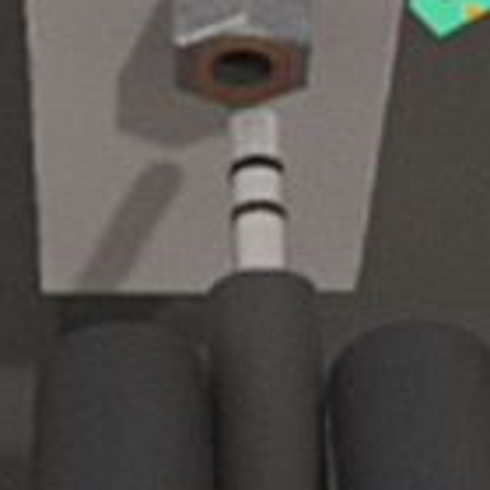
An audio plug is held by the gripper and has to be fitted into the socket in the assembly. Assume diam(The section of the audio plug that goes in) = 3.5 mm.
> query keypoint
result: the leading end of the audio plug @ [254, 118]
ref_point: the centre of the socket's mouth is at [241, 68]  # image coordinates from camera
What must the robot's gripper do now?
Shift the audio plug 0.7 mm to the left and 2.9 mm nearer to the camera. Then guide it straight in.
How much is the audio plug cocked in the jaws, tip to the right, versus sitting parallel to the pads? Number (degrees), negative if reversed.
0
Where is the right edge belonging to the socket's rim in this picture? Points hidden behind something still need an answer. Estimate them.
[274, 66]
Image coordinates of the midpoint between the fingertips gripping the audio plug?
[266, 371]
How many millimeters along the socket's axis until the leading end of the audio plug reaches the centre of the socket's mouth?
2.0 mm
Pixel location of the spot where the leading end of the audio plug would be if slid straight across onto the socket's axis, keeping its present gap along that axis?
[242, 92]
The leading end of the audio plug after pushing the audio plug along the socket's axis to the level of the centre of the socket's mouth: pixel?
[253, 94]
